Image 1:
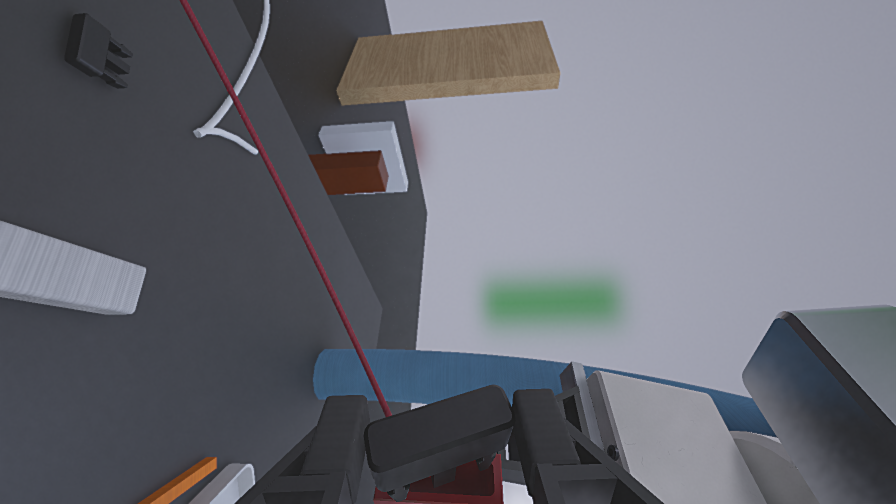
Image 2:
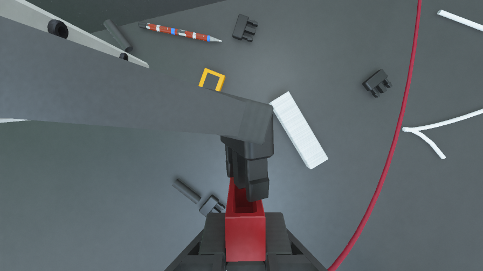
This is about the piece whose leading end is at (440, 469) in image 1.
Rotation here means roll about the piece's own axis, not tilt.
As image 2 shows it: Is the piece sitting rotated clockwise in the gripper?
No

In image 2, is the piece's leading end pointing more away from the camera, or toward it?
Away

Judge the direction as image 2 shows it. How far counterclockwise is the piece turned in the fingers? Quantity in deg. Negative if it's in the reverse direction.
16

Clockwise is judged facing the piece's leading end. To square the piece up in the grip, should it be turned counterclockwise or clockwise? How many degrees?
Counterclockwise, 16°
